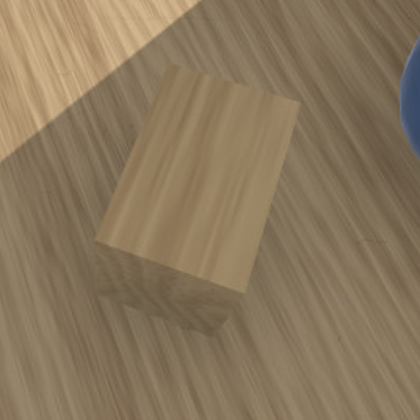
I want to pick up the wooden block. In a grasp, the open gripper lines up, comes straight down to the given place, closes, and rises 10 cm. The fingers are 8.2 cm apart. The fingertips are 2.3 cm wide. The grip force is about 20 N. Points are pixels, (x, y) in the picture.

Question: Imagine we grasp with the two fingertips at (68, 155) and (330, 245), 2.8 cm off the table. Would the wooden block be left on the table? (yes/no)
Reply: no
